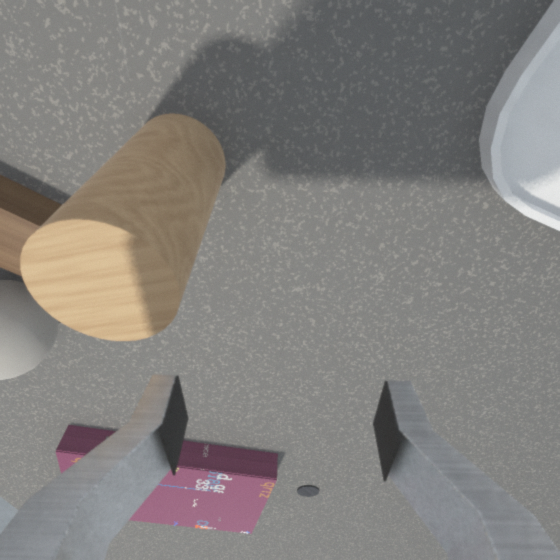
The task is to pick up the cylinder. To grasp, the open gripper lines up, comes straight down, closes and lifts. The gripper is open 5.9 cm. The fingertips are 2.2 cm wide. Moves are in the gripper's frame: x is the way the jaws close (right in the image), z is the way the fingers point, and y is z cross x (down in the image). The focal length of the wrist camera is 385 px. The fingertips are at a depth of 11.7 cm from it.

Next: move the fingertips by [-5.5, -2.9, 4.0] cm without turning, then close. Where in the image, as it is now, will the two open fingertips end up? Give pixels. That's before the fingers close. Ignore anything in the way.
[36, 240] and [208, 244]

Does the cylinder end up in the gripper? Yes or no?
Yes
